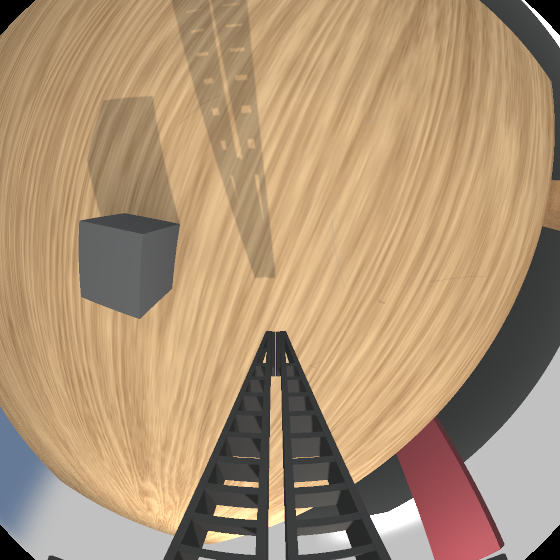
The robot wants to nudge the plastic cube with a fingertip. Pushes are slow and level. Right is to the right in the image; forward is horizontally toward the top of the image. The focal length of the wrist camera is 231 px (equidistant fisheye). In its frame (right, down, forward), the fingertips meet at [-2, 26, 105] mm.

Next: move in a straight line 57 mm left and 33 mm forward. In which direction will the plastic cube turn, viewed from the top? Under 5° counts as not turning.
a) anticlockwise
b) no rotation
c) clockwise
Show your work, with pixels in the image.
The push goes from [275, 335] to [149, 268].
In the image, it goes mostly left.
The center of mass is at [128, 258]. Projected to the push's height, it's at [132, 257].
The push's line passes through the center of mass.
Pushing left, through the center of mass, slides it with almost no turn.
Answer: b

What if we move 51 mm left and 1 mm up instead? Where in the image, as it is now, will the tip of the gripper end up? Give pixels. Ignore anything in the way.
[171, 333]

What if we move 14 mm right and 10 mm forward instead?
[306, 316]

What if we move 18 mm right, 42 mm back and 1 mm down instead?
[309, 394]
